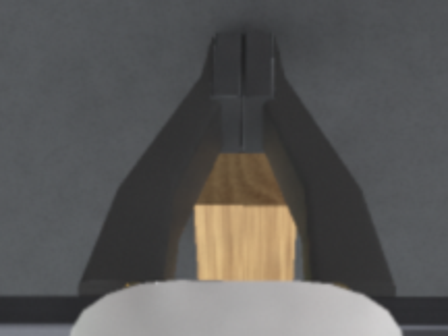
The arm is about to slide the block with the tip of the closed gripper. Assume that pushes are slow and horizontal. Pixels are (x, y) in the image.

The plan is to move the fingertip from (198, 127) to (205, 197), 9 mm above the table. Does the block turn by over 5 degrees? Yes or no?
Yes
